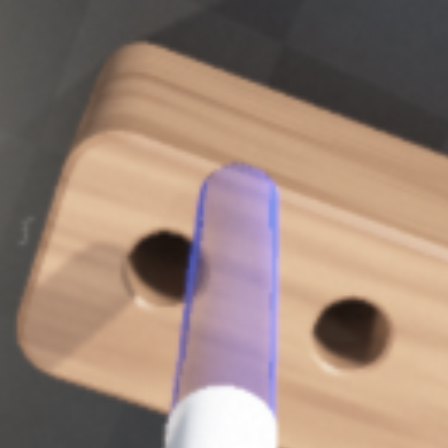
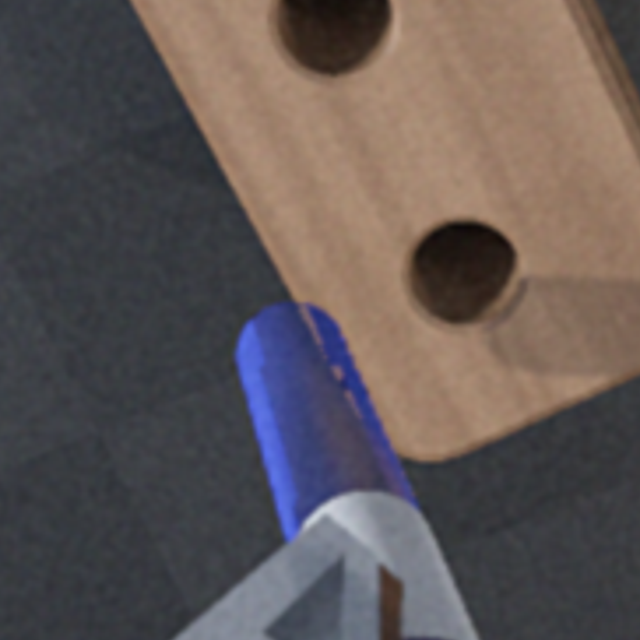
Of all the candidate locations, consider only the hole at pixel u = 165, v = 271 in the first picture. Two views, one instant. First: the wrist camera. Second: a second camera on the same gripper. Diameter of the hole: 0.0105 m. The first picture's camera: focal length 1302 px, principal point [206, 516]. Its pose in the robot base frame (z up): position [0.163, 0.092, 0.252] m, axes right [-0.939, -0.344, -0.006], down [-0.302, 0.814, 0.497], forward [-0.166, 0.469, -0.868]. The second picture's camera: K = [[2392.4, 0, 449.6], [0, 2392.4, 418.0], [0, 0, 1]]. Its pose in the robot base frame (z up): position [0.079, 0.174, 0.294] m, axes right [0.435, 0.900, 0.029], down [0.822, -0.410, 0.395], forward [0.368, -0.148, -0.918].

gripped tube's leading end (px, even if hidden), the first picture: [238, 199]
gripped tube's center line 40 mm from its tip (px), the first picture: [225, 379]
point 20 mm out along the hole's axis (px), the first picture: [159, 327]
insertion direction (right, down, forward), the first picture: [0.01, -0.50, 0.87]
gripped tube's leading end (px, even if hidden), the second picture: [291, 351]
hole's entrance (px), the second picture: [465, 275]
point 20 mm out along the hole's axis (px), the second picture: [473, 356]
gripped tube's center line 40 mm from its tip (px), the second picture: [348, 511]
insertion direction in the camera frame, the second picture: [-0.03, -0.40, 0.92]
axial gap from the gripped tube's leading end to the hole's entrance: 11 mm
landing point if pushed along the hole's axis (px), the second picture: [295, 305]
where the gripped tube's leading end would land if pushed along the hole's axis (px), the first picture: [237, 173]
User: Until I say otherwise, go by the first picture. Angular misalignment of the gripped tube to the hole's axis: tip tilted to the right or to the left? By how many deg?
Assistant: right, 2°
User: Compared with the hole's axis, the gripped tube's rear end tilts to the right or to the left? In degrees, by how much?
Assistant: left, 2°
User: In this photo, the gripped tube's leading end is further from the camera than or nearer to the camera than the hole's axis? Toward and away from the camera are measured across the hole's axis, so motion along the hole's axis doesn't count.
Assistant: nearer
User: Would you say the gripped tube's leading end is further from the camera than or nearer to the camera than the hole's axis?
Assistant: nearer
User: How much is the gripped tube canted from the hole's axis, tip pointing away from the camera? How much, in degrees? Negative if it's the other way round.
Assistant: -9
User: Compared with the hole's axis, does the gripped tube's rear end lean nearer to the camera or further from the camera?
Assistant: further
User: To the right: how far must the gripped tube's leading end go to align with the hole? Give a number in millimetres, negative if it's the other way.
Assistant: -9
